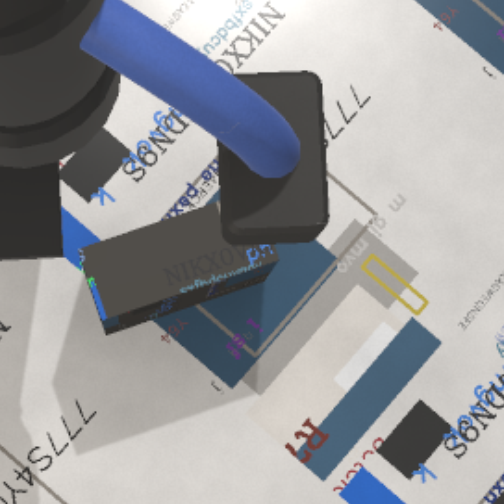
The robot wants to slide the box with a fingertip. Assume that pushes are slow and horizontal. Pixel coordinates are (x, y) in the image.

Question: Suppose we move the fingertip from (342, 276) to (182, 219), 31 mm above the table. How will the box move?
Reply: It slides, and turns counterclockwise by about 25° (seen from above).
